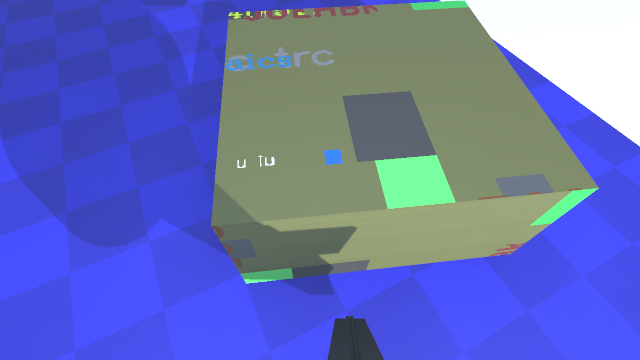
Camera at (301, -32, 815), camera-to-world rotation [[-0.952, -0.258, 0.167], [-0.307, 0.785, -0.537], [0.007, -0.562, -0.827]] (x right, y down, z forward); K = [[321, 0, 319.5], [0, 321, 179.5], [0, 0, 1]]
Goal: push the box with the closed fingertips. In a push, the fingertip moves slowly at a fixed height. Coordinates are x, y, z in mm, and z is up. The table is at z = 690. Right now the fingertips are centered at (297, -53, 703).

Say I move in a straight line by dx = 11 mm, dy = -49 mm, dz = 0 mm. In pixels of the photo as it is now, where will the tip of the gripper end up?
(353, 195)

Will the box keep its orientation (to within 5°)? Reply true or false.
true
